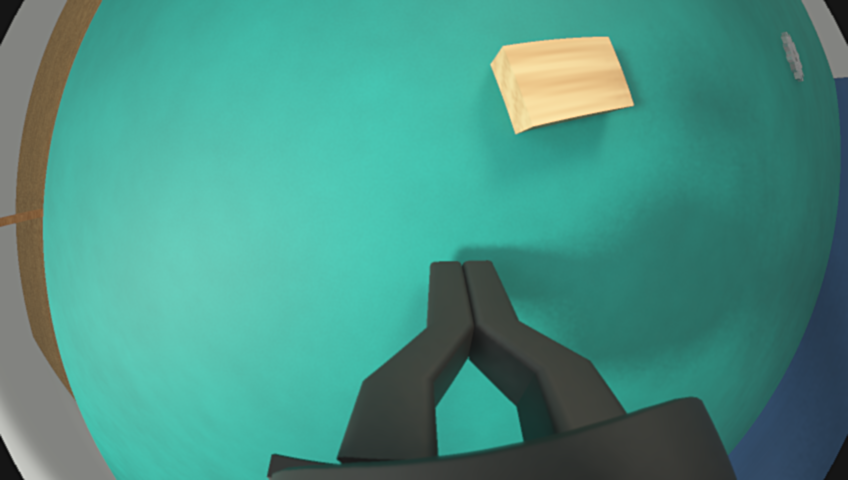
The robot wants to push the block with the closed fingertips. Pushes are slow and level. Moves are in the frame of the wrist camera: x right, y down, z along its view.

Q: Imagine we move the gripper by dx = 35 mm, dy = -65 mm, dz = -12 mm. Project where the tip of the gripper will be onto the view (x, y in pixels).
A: (561, 87)

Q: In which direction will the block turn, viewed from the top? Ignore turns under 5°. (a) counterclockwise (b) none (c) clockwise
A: c
